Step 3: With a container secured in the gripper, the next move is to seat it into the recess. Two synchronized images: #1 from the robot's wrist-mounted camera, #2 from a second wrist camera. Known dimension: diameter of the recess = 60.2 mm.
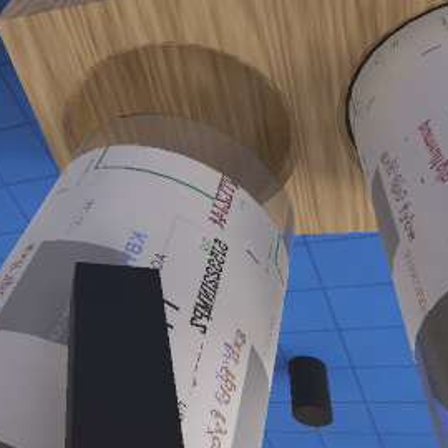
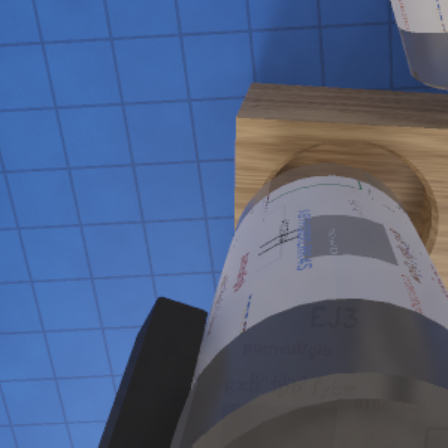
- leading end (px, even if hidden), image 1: (178, 197)
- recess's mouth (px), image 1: (175, 141)
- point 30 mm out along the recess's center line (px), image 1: (164, 226)
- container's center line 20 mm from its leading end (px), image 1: (154, 258)
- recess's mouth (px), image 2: (345, 224)
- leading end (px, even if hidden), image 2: (324, 249)
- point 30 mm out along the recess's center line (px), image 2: (349, 287)
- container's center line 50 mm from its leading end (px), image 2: (333, 357)
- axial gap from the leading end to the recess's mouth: 13.7 mm
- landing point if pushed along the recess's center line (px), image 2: (324, 224)
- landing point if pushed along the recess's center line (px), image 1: (182, 161)
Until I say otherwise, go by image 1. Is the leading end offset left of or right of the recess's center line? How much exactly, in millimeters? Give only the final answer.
right, 2.5 mm
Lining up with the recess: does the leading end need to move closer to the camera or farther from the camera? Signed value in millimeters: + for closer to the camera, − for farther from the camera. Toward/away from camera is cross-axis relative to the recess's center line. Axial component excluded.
7.0
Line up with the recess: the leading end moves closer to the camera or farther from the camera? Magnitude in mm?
closer, 7.0 mm
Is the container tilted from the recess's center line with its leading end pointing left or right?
right
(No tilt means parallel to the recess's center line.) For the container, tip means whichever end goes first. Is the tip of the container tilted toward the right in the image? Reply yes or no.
yes
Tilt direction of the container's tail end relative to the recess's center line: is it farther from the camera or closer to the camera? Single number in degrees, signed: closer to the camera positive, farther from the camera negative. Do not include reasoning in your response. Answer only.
-1
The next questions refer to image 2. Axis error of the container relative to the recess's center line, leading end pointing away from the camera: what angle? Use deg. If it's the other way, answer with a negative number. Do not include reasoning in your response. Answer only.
11
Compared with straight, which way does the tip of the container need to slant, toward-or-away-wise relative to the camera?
Toward the camera
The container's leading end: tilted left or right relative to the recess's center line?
left
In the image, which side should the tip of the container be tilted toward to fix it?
Right
